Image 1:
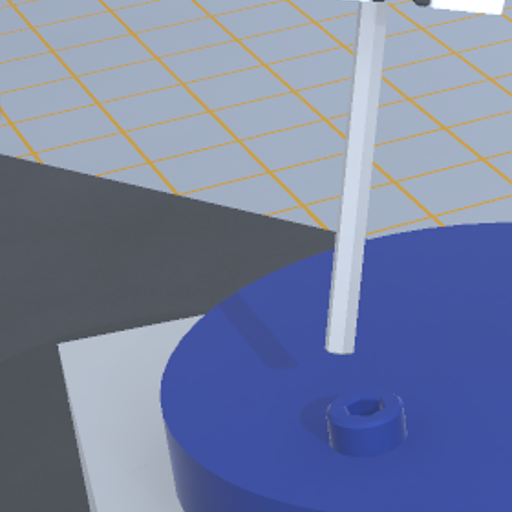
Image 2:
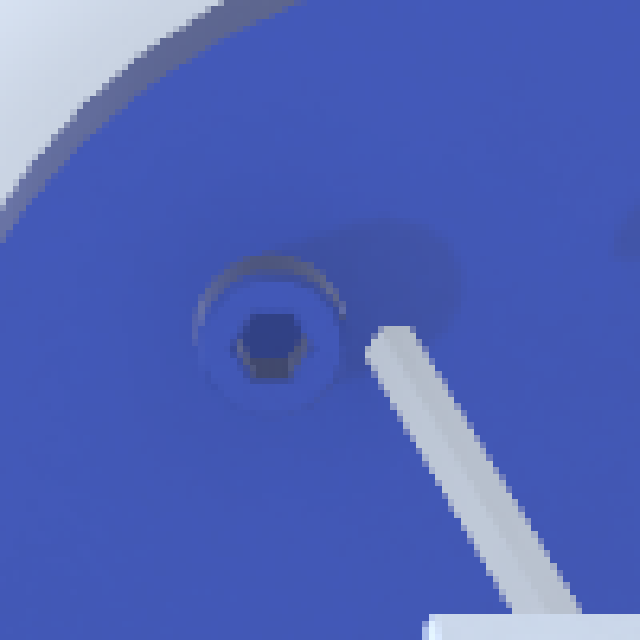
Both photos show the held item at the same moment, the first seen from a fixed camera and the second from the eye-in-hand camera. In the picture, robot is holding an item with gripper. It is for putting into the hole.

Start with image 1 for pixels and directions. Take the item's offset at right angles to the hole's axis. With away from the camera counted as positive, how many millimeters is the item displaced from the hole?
6 mm

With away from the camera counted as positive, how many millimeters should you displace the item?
-6 mm

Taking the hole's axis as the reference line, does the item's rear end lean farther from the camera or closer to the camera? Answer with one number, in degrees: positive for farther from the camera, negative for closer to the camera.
+17

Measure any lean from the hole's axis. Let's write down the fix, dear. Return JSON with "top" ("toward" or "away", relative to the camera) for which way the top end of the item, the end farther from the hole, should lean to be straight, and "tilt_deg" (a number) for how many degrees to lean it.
{"top": "toward", "tilt_deg": 17}

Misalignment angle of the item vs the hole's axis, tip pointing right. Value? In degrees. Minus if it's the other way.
-13

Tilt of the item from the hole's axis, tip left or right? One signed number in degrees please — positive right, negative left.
-13

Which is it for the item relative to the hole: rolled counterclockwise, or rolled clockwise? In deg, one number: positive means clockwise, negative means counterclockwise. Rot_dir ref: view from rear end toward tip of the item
-1

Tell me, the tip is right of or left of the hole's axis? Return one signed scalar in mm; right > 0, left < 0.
-2

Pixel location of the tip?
[339, 351]

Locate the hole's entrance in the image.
[364, 405]

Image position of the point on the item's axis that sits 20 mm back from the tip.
[357, 162]

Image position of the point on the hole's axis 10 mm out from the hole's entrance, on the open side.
[353, 320]

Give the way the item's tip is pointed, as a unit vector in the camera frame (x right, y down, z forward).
[-0.11, 0.98, 0.16]

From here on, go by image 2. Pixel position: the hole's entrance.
[272, 347]

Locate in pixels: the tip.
[391, 348]

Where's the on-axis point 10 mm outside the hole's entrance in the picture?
[281, 401]

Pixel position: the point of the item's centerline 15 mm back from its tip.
[484, 506]

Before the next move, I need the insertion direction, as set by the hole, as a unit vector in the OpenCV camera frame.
[-0.02, -0.42, 0.91]

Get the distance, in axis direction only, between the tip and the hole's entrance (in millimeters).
4

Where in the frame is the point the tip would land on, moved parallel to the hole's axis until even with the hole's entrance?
[386, 330]

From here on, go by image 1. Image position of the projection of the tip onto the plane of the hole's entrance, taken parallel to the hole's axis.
[342, 381]

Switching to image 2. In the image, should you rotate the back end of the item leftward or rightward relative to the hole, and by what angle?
Leftward, 10°
